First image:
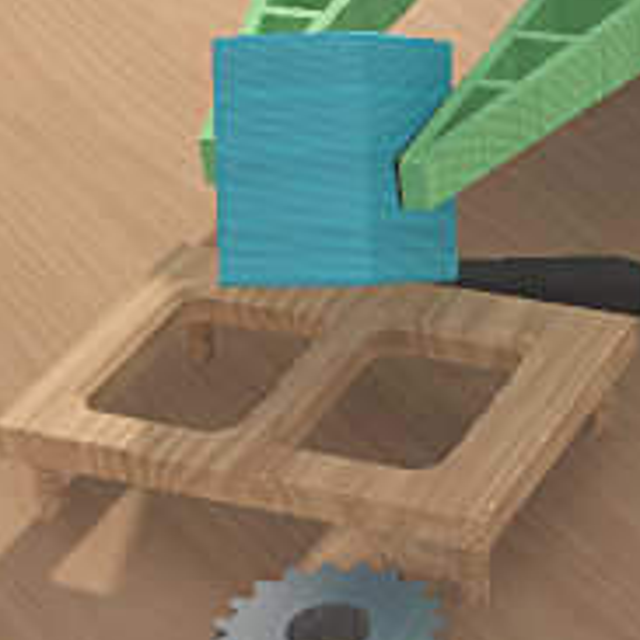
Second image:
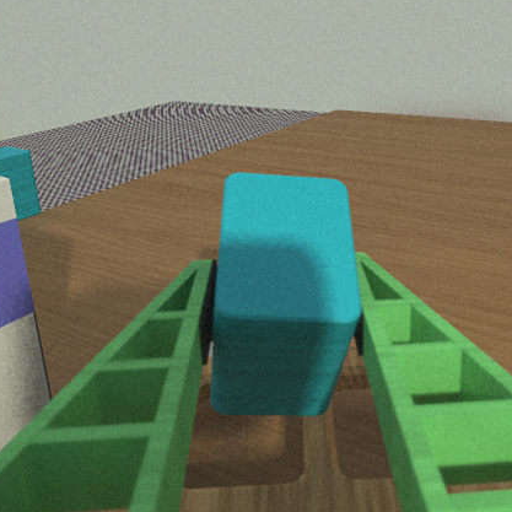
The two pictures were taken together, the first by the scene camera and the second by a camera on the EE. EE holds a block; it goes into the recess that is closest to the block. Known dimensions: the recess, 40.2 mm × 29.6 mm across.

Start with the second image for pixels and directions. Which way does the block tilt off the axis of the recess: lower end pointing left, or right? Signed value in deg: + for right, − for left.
-6

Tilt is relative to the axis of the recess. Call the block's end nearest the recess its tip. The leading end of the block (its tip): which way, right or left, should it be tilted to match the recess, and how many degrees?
Right, 6°

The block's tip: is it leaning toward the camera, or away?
away

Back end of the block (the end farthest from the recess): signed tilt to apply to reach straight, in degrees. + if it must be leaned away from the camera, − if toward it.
28°

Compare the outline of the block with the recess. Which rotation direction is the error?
Counterclockwise

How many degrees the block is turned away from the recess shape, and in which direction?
2° counterclockwise

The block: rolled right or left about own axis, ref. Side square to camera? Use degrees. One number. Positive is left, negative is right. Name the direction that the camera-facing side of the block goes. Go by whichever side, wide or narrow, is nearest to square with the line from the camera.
-8

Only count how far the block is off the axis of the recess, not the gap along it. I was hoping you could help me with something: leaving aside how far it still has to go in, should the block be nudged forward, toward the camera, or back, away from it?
forward

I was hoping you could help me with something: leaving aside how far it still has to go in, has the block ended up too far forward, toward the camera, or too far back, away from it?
back
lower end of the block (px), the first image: (341, 283)
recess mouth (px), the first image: (402, 389)
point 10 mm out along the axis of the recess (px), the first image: (396, 338)
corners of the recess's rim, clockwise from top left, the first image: (375, 317), (530, 343), (431, 467), (269, 437)
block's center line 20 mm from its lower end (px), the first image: (337, 161)
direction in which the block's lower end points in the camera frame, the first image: [0.02, 0.99, 0.12]
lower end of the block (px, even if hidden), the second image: (270, 342)
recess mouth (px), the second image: (244, 421)
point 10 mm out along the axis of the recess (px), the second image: (241, 387)
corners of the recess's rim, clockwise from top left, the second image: (197, 377), (301, 372), (304, 476), (171, 484)
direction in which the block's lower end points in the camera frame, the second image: [-0.14, 0.70, 0.70]
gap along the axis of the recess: 21 mm
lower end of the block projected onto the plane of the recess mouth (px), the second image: (275, 412)
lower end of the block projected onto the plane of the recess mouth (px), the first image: (354, 390)
